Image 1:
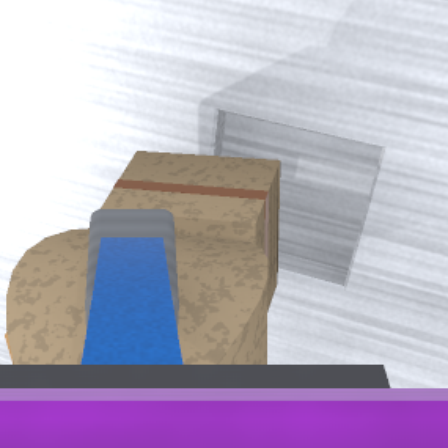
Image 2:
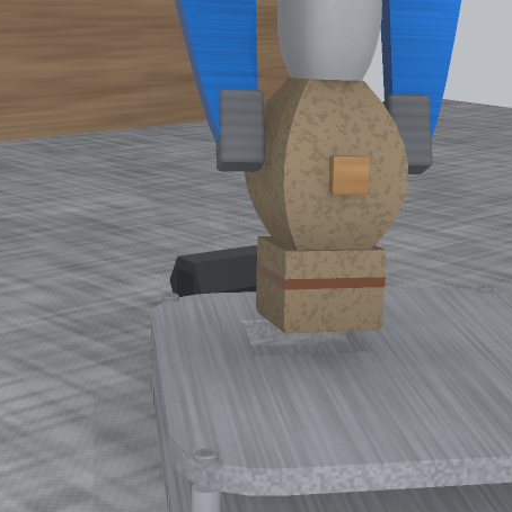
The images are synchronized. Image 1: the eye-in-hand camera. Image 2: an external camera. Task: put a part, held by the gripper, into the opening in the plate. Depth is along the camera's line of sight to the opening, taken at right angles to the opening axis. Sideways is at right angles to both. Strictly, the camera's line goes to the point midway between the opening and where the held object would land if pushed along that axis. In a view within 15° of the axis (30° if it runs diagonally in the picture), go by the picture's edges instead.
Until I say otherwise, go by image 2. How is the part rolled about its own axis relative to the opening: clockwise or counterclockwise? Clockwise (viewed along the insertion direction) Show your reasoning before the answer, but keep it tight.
Across its tip, its midline runs from (271, 323) to (362, 319)
Matched to the opening, that would run from (270, 321) to (364, 321)
So it's rolled about 8° counterclockwise
Final answer: Counterclockwise
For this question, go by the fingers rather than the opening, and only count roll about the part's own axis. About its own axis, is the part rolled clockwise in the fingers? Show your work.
Across its tip, its midline runs from (271, 323) to (362, 319)
Square in the fingers, that would run from (270, 322) to (363, 321)
So it's rolled about 7° counterclockwise
Final answer: No
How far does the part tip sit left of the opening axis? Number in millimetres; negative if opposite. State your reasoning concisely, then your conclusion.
Tip at (317, 321), opening at (303, 335)
Gap along the axis ≈ 6.4 mm
Pushed straight in, it lands at (316, 348)
Its miss has a component of 13.5 px right
Scale that way ≈ 4.34 px/mm
Offset = 13.5 / 4.34 = 3.1 mm
Final answer: -3.1
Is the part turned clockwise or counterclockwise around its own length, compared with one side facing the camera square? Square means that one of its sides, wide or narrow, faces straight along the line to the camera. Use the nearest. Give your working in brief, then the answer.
Across its tip, its midline runs from (271, 323) to (362, 319)
Square to the camera, that would run from (269, 319) to (365, 323)
So it's rolled about 19° counterclockwise
Final answer: Counterclockwise
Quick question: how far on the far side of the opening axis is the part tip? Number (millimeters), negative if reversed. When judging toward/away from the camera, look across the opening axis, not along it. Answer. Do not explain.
-9.7
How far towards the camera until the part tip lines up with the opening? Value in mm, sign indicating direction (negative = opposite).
-9.7
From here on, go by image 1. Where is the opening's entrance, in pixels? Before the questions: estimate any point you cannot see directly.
(283, 204)
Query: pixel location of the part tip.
(211, 215)
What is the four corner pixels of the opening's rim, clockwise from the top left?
(217, 112), (381, 149), (343, 287), (202, 248)
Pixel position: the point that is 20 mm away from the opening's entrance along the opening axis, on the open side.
(246, 271)
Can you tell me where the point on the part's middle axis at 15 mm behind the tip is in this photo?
(186, 270)
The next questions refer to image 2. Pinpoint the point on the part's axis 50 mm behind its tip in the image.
(325, 98)
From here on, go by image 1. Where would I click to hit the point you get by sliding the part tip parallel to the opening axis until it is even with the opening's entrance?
(224, 196)
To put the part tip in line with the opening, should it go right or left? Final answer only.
Right
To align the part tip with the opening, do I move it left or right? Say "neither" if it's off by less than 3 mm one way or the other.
Right
